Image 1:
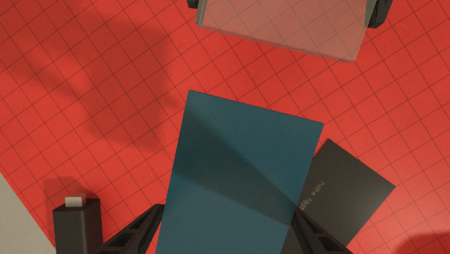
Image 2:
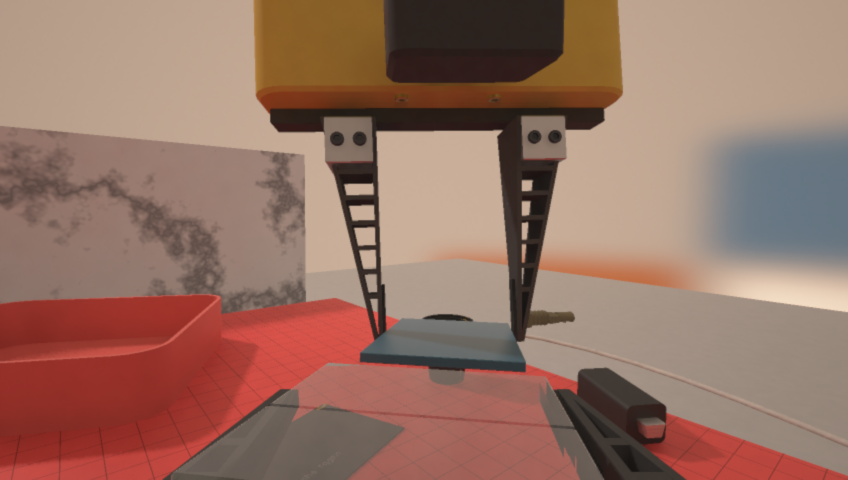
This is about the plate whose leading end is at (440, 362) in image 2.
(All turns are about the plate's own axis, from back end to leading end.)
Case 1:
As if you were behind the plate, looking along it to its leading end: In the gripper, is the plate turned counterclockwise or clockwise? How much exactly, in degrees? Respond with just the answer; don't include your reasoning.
Counterclockwise, 4°
